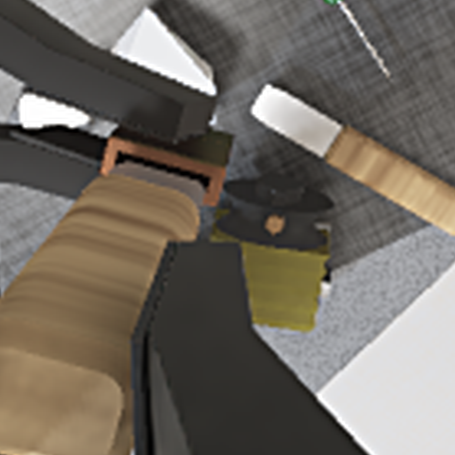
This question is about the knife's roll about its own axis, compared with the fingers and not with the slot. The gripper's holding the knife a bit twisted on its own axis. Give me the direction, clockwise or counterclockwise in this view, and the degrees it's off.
Clockwise, 16°
